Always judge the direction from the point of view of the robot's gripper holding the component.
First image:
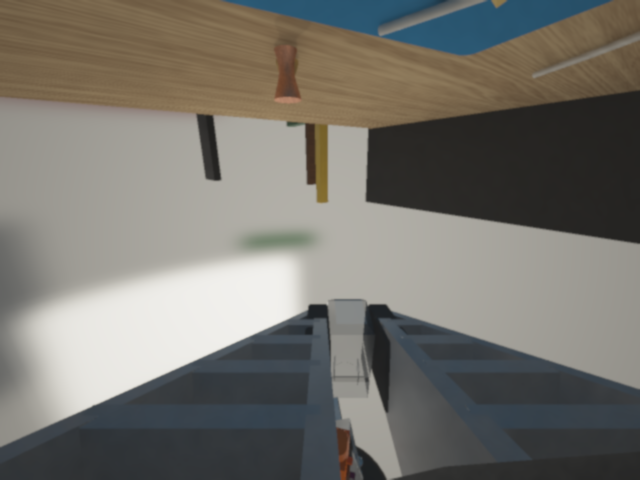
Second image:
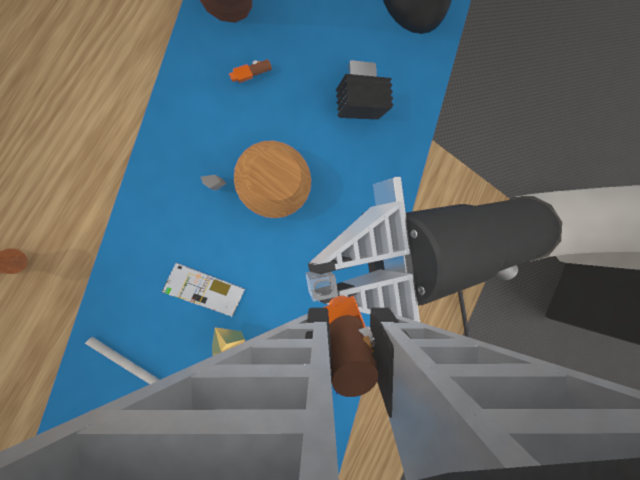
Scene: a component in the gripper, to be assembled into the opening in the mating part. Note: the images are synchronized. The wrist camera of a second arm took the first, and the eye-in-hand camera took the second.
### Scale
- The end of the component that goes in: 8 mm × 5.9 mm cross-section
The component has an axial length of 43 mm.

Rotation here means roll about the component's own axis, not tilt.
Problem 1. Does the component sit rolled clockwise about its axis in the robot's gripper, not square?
No
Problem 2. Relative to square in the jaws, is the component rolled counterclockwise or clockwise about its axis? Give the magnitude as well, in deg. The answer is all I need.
22° counterclockwise
